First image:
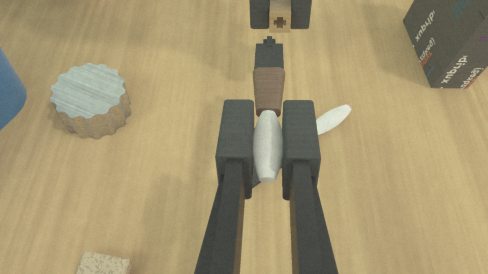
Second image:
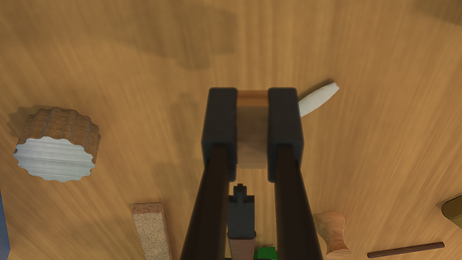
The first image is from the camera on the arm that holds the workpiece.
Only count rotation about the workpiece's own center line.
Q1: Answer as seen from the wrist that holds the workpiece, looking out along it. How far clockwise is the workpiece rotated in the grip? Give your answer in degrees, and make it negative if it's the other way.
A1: 0.0
